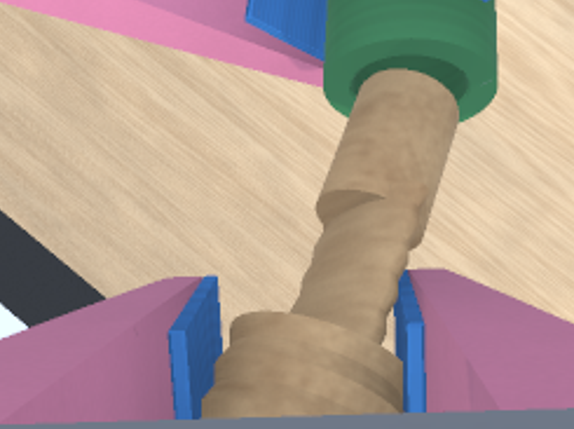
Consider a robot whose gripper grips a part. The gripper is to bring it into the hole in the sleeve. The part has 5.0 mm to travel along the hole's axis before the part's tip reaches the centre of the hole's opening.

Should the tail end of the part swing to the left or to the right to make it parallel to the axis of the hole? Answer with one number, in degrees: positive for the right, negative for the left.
14
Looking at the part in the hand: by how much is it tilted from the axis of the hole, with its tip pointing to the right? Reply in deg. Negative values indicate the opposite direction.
14
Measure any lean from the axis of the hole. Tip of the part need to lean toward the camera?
Yes
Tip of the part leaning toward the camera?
No
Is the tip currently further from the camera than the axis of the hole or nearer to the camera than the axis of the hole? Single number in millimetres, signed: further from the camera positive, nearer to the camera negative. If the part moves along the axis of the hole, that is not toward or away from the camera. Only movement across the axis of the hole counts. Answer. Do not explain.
-3.0
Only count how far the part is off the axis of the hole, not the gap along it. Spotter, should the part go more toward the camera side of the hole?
No
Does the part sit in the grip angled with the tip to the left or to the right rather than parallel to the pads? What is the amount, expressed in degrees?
19° right
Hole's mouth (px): (409, 89)
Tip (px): (409, 103)
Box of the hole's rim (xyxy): [352, 56, 467, 117]
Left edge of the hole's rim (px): (352, 89)
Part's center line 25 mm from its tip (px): (373, 210)
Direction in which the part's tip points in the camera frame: [0.31, -0.84, 0.45]
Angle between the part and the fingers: 51°
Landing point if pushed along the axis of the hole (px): (409, 81)
